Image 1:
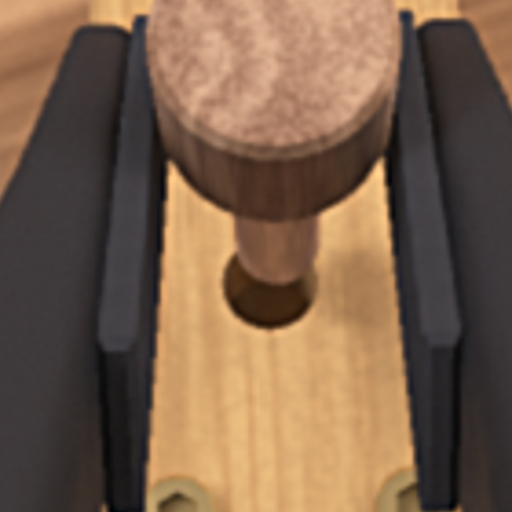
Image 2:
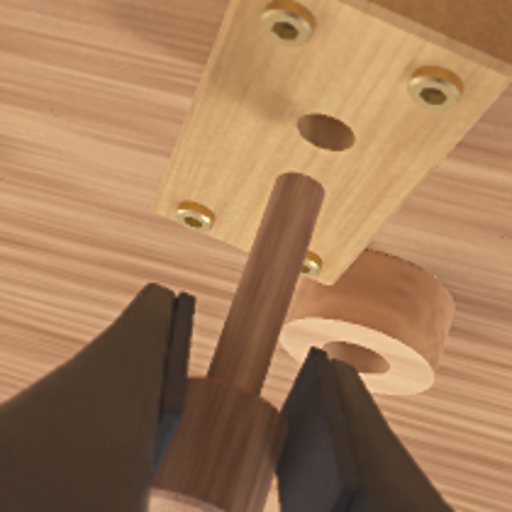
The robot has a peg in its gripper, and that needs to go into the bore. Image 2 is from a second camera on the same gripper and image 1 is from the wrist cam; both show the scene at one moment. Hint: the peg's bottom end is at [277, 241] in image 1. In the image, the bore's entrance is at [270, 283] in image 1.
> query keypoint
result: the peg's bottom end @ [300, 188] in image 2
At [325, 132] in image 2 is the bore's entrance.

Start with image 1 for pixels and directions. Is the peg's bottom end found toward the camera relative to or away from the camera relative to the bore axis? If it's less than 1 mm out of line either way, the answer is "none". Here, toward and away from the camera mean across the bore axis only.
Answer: none
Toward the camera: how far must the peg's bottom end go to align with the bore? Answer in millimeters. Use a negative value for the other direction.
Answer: 0
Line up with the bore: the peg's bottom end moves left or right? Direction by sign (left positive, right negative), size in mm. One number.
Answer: 0
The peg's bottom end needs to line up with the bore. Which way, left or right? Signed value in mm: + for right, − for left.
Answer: 0
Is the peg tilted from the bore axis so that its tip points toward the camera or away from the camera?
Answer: Away
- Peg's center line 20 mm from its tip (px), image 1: [275, 140]
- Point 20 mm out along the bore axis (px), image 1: [269, 168]
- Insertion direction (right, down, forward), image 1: [0.00, 0.49, 0.87]
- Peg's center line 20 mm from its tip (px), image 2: [240, 362]
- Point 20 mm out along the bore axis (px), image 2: [264, 302]
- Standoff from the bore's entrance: 7 mm
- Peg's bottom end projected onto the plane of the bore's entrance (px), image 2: [320, 132]
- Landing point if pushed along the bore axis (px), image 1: [277, 278]
